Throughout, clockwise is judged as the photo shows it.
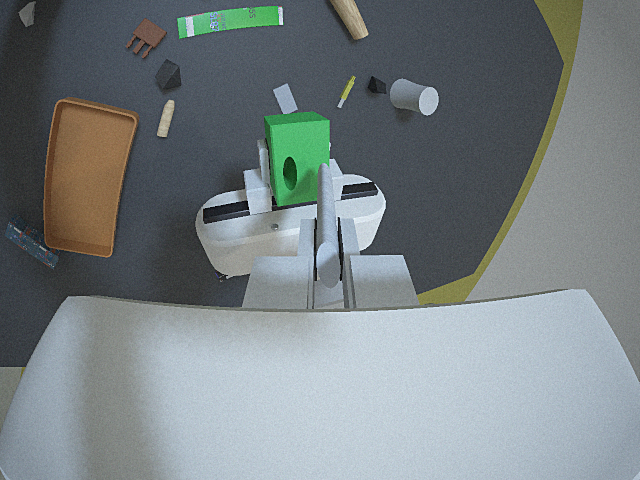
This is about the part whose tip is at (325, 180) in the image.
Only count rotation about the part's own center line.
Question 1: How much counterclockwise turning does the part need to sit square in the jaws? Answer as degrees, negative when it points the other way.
-5
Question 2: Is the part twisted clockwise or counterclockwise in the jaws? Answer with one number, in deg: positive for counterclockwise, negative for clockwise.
5
